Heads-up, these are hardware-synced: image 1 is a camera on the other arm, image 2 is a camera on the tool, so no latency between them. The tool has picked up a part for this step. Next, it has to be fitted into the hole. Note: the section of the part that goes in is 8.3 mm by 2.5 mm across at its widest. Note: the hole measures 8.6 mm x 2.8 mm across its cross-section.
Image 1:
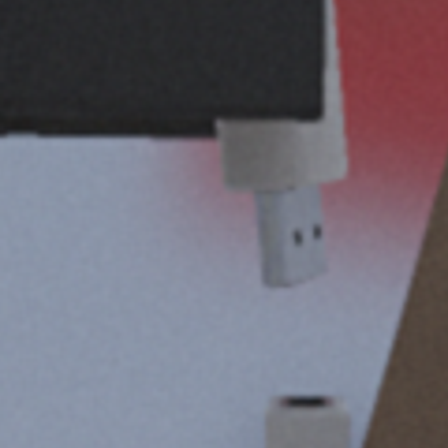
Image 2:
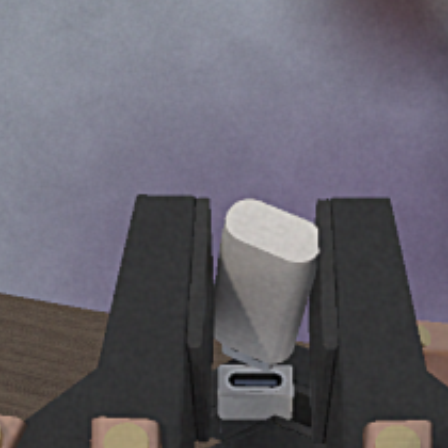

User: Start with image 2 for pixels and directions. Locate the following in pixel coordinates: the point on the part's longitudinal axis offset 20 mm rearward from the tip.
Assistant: (260, 292)
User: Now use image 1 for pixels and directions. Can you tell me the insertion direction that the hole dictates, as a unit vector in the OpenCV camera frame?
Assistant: [0.00, 1.00, -0.01]
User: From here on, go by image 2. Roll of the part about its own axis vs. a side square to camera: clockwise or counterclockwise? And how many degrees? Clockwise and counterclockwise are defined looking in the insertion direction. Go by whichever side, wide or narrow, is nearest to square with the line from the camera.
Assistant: Clockwise, 13.1°
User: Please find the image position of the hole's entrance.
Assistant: (255, 380)
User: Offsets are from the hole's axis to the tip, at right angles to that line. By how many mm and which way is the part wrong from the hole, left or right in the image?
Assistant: 1.3 mm left
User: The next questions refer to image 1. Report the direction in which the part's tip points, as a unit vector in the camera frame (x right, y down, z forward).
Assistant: [0.09, 0.99, 0.08]
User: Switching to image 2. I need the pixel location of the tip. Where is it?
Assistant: (247, 356)
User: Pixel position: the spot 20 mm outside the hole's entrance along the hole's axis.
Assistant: (256, 311)
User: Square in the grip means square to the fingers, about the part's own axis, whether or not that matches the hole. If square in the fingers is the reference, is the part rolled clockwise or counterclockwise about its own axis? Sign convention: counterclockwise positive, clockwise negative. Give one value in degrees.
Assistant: -22.9
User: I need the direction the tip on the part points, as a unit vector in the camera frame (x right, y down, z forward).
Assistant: [-0.10, 0.69, 0.72]
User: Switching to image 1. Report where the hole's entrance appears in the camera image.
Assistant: (306, 402)
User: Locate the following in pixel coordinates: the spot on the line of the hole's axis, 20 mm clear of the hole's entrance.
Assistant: (306, 124)
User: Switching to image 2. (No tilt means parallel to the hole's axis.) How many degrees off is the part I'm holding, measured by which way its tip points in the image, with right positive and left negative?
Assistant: -5.3°
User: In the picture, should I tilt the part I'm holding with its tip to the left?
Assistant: No
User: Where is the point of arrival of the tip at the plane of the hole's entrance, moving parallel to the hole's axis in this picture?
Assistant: (247, 384)
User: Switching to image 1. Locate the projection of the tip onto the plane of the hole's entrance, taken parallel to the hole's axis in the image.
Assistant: (295, 400)
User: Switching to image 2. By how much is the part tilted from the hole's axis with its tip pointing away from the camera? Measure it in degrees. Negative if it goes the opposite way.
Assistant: +5.1
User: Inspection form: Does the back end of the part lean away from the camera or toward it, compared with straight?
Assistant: The back end leans 5.1° toward the camera.
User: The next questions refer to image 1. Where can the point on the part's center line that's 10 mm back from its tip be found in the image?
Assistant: (283, 143)
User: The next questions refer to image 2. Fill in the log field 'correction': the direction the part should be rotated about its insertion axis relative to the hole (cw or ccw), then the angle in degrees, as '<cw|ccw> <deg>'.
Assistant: ccw 22.7
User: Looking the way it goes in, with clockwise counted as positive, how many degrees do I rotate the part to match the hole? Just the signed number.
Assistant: -22.7
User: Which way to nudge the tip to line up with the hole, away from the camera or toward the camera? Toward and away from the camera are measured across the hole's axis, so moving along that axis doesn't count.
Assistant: Away
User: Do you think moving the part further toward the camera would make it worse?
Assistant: Yes
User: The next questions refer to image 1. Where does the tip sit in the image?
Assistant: (295, 280)
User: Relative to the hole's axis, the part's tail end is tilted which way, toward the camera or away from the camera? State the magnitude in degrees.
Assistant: Toward, 5.4°
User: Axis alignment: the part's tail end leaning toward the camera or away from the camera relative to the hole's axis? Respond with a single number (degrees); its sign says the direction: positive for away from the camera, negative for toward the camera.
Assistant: -5.4
